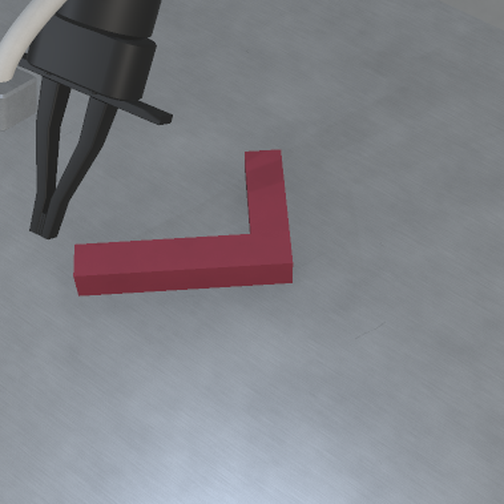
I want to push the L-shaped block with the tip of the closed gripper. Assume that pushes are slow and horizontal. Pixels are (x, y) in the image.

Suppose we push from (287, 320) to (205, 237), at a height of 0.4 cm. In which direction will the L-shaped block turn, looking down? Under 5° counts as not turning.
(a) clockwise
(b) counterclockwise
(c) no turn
b
